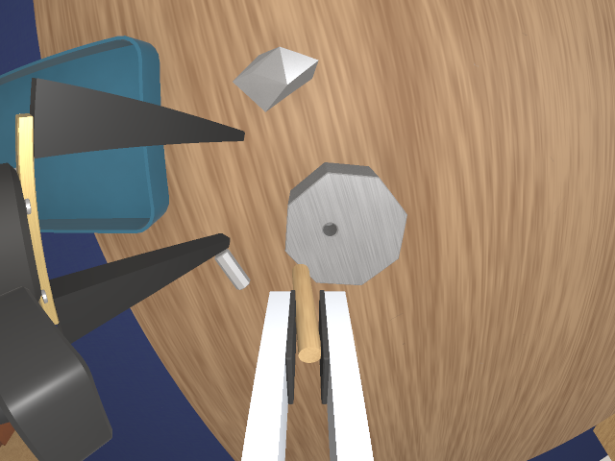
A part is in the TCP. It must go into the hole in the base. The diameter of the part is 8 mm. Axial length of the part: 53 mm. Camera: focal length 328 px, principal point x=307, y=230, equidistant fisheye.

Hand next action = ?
Swing the part's tail end 4° left and 3° closer to the camera, pivoting on its leading end. Shift the part 17.0 mm right and 2.4 mm farther from the camera. Then guide it straight in.
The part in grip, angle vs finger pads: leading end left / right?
left
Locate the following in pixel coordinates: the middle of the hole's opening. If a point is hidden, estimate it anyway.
x=330, y=230
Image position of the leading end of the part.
x=300, y=271
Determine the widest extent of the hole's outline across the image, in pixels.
14 px
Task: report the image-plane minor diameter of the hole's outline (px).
13 px
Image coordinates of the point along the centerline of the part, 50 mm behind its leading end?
x=309, y=349
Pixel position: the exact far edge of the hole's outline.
x=330, y=236
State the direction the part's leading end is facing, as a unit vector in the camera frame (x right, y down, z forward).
[-0.08, -0.43, 0.90]
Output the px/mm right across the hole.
1.6
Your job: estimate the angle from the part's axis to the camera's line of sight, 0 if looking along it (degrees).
33°
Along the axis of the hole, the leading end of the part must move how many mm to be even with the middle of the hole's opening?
53.0 mm
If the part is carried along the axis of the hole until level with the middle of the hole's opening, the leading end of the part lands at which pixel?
x=302, y=228
